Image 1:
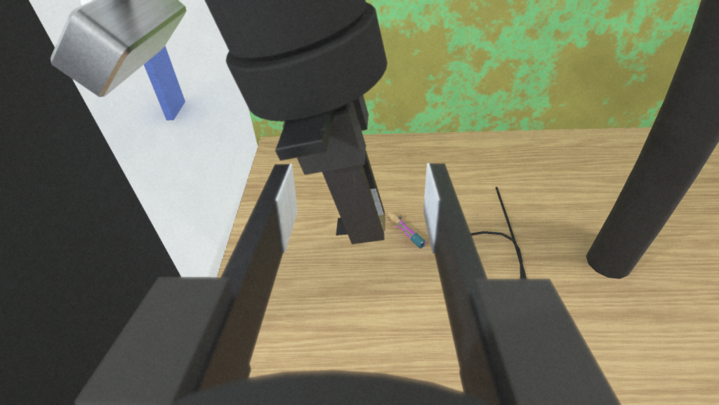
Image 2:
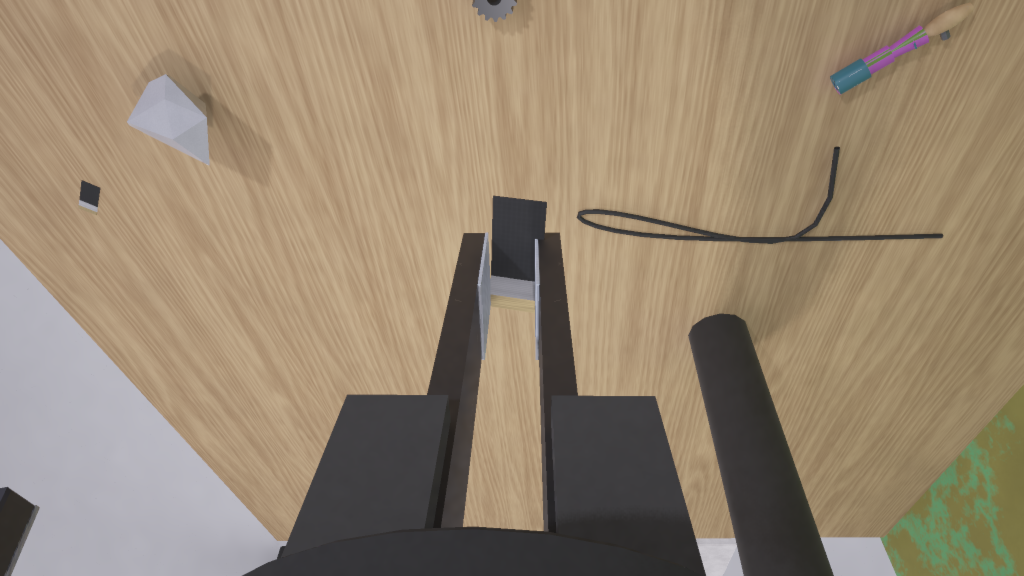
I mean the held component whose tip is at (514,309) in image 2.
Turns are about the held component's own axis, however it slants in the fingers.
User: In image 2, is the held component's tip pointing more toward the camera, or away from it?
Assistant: Away
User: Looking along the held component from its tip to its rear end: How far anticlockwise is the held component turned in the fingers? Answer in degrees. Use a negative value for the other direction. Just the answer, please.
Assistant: 11
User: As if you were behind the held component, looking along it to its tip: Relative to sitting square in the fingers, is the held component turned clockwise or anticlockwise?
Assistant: Clockwise
